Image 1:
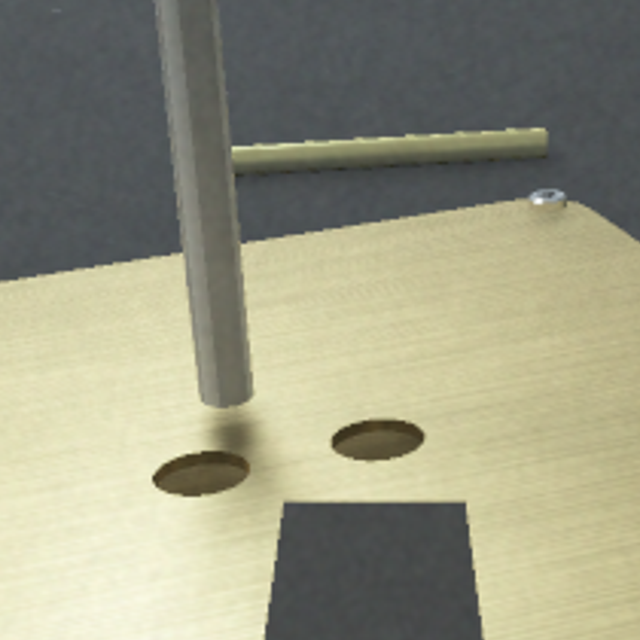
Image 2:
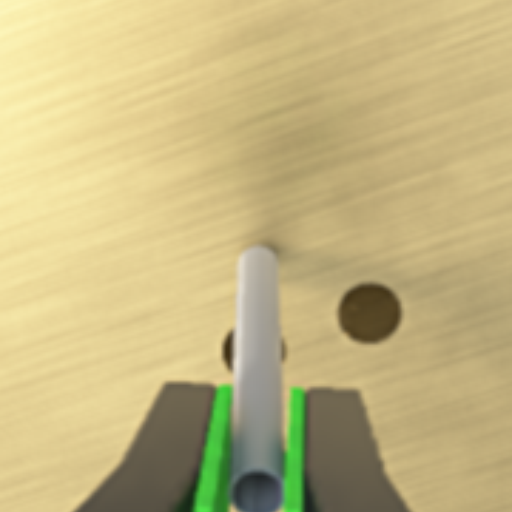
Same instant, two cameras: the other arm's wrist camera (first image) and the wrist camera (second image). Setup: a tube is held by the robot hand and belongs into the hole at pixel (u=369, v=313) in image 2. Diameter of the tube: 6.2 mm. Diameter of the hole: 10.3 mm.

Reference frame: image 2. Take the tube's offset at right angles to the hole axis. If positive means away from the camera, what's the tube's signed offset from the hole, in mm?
-9 mm
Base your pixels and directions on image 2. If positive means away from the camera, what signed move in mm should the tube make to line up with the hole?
+9 mm
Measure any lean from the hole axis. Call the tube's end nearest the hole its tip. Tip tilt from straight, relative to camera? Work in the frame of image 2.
2° toward the camera.
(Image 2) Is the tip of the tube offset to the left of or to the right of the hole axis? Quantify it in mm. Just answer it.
17 mm left
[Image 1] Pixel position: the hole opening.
(377, 439)
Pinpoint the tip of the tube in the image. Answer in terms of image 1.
(226, 395)
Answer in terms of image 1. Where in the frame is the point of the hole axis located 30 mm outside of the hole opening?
(357, 164)
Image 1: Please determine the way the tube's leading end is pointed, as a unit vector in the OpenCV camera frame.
[0.04, 0.86, 0.51]
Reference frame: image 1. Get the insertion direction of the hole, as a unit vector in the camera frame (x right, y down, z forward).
[0.07, 0.87, 0.48]
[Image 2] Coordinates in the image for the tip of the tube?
(258, 265)
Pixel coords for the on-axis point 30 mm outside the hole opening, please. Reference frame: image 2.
(379, 386)
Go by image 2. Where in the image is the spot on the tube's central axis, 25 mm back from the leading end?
(258, 325)
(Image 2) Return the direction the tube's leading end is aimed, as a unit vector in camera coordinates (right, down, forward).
[-0.03, -0.46, 0.89]
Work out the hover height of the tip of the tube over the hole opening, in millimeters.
2
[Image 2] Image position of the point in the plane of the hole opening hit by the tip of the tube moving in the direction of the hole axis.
(258, 261)
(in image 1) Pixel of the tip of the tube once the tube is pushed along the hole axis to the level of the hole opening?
(228, 412)
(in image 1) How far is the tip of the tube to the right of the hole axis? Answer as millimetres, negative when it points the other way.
-16
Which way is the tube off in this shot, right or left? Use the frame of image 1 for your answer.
It's off to the left.
